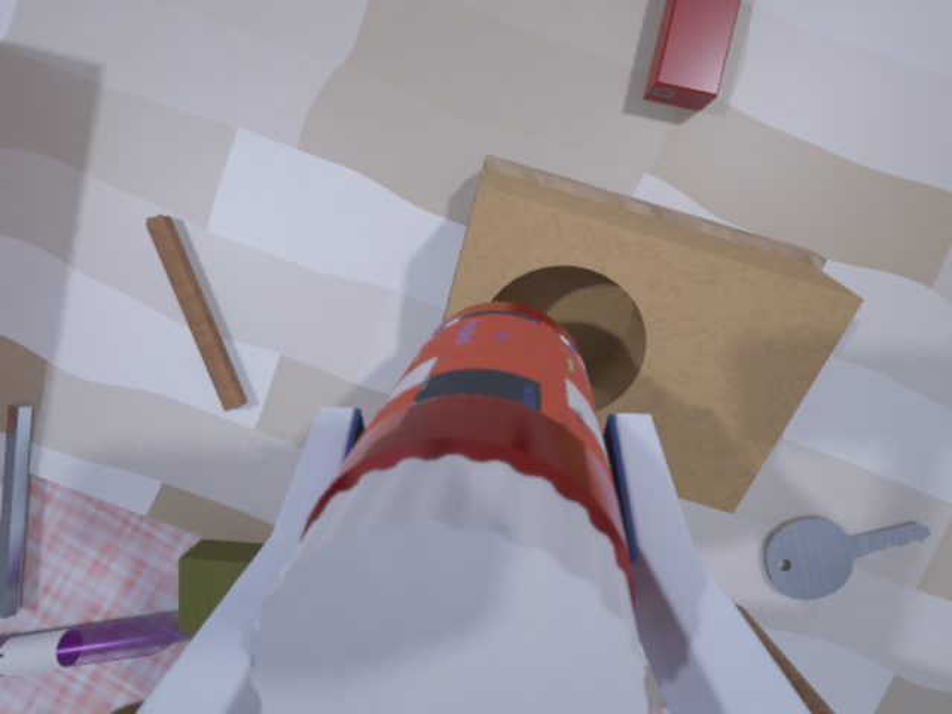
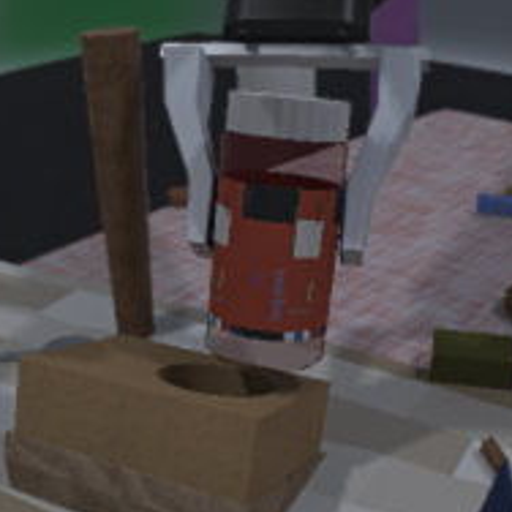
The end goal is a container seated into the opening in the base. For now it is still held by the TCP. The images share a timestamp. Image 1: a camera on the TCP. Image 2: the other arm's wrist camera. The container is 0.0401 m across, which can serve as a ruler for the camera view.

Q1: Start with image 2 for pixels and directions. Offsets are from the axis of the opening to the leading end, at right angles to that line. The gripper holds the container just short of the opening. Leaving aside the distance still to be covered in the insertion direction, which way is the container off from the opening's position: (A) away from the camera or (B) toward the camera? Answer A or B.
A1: A
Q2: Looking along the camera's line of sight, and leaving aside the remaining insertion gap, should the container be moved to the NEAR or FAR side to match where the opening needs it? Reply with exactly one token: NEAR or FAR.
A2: NEAR
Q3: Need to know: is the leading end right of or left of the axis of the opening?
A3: Right
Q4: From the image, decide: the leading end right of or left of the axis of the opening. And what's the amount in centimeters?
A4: Right, 1.44 cm
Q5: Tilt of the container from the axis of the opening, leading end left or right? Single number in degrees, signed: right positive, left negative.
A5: 2
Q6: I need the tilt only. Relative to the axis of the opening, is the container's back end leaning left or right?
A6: Left
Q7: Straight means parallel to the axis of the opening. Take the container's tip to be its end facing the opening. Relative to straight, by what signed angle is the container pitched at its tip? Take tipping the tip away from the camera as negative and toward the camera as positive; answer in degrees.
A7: -7°
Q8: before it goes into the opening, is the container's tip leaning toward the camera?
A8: no
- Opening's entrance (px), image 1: (560, 346)
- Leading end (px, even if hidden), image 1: (500, 382)
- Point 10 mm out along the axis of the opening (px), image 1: (561, 364)
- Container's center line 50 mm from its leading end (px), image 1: (479, 495)
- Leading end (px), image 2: (263, 353)
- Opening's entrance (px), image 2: (217, 379)
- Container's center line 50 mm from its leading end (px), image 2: (279, 206)
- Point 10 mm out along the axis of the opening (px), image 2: (220, 350)
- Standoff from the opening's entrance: 1.04 cm
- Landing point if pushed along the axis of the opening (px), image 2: (259, 382)
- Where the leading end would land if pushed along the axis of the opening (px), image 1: (504, 363)
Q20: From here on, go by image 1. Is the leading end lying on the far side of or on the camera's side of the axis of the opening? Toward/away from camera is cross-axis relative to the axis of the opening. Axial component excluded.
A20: Far side
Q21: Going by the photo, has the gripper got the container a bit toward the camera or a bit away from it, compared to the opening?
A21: A bit away from the camera, 5.7 mm.
